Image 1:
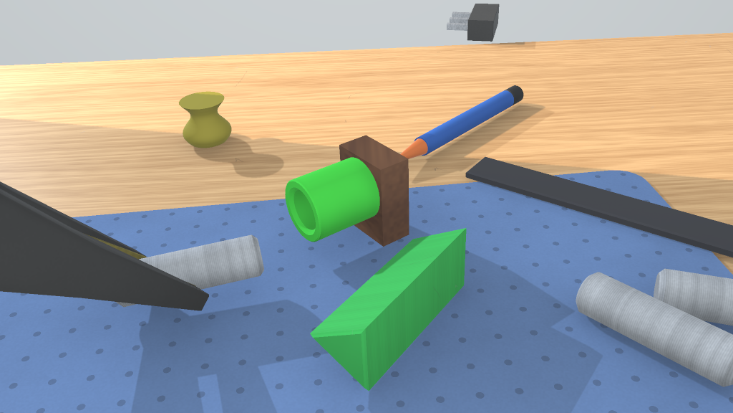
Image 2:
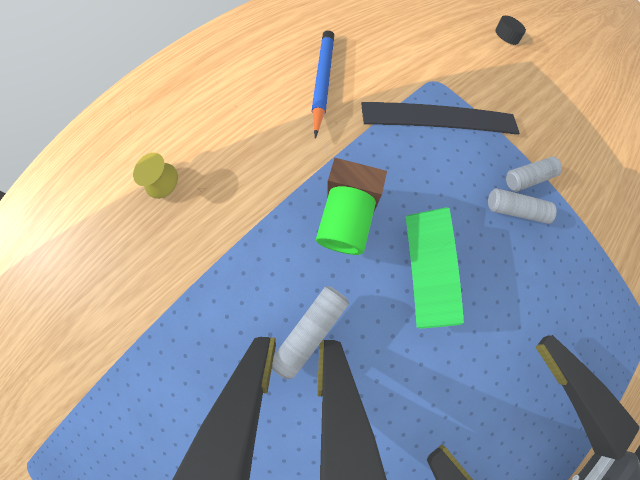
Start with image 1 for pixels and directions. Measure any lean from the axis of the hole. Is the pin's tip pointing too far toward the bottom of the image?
Yes

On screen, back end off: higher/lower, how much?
Higher, 10°

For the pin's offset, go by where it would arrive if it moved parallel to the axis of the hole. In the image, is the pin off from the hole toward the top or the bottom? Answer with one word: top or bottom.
bottom

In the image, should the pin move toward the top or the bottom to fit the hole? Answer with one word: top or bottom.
top

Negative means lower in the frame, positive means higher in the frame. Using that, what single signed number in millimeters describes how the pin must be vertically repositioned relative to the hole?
+7.8 mm

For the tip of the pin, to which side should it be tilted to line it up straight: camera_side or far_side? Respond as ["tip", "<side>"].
["tip", "far_side"]

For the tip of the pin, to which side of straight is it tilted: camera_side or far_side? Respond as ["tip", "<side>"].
["tip", "camera_side"]

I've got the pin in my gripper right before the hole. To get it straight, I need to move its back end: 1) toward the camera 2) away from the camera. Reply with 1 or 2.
1
